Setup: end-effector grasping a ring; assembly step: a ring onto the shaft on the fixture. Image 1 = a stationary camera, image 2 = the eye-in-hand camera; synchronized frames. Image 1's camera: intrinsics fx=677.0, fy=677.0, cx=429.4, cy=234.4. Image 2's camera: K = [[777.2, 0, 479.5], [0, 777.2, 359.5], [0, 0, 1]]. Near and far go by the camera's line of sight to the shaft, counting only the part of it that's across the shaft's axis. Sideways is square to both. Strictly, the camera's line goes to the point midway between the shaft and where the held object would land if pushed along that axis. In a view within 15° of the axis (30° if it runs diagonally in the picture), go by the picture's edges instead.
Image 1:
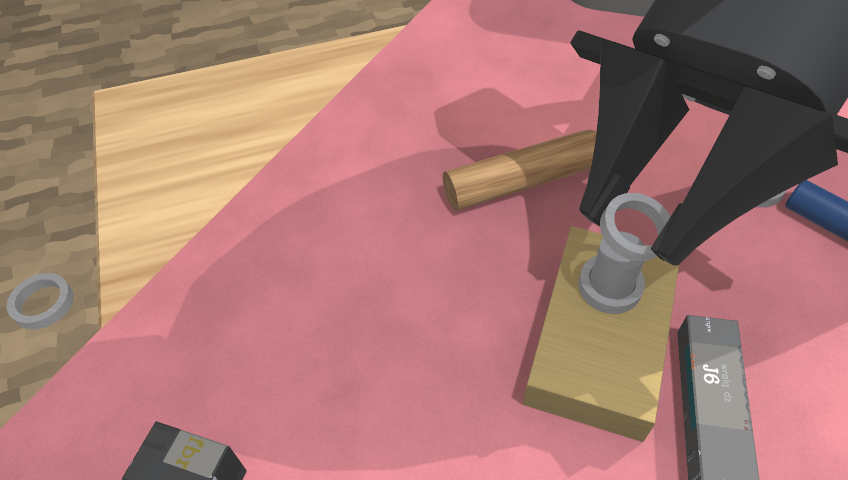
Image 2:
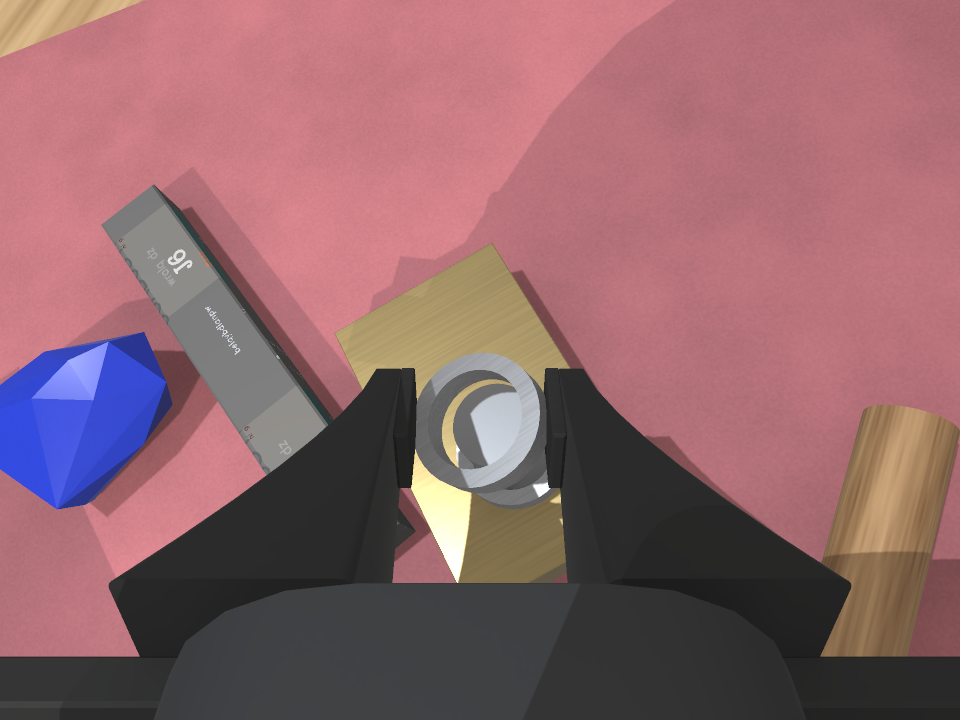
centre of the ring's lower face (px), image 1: (633, 230)
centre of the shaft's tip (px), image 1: (623, 249)
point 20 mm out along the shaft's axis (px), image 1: (636, 212)
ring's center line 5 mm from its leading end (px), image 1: (639, 223)
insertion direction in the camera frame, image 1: [0.02, 0.60, 0.80]
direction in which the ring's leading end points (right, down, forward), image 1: [-0.12, 0.47, 0.88]
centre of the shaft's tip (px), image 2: (495, 424)
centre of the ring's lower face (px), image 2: (486, 426)
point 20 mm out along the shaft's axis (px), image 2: (472, 391)
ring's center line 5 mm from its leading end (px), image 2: (474, 419)
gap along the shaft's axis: 8 mm
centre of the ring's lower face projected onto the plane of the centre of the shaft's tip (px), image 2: (495, 438)
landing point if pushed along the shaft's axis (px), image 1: (627, 245)

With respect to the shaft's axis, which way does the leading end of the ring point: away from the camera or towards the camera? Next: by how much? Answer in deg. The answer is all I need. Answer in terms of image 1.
5° away

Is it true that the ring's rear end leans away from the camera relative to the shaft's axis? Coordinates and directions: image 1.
no

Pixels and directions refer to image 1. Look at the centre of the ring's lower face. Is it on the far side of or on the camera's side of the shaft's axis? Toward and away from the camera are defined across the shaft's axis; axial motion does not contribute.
far side

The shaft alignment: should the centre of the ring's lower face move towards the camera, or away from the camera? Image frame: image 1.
towards
